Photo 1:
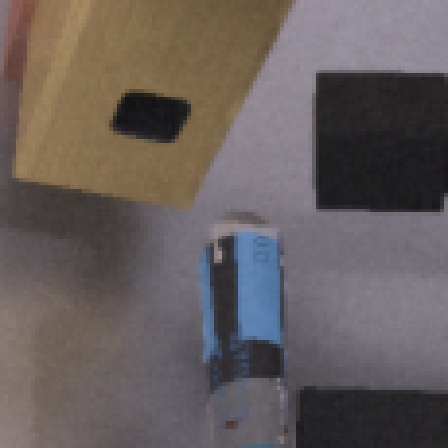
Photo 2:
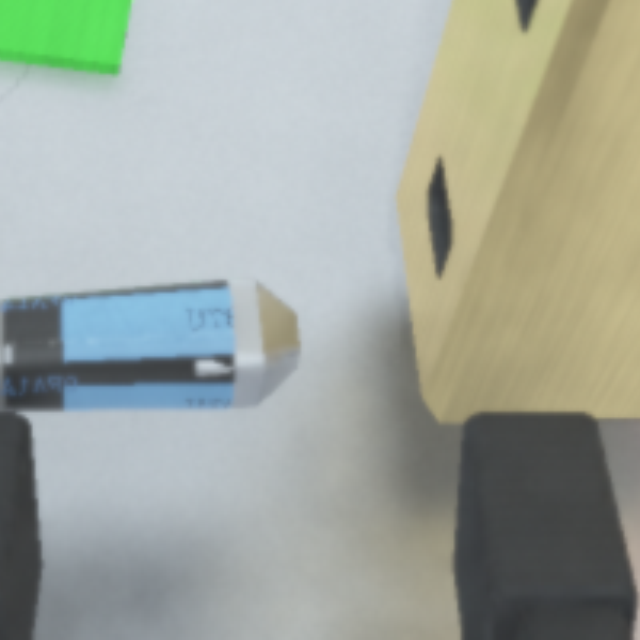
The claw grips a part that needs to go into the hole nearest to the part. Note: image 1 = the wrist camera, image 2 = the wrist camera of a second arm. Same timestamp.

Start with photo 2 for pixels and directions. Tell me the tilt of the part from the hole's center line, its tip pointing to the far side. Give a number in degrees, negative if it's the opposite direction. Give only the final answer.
1
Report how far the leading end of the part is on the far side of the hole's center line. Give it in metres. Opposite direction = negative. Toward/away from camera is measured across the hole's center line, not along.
-0.005
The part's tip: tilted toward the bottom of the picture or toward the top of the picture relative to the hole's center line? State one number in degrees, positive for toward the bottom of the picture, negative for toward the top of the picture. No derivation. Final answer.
-1
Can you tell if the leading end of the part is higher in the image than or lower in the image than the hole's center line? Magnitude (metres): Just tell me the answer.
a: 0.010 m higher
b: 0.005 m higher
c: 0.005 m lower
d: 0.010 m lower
d
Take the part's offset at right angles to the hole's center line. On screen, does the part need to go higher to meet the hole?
Yes
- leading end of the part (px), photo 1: (239, 221)
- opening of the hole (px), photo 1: (150, 117)
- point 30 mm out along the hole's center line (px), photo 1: (142, 324)
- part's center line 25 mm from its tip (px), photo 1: (249, 409)
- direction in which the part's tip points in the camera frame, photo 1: [-0.06, -0.74, 0.67]
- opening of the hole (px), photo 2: (439, 217)
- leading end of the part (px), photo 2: (296, 340)
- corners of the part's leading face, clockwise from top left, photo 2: (296, 308), (301, 350), (296, 371), (291, 330)
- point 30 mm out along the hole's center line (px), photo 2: (99, 222)
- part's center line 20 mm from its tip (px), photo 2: (54, 352)
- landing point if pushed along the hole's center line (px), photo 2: (457, 336)
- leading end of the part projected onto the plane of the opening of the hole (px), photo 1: (237, 133)
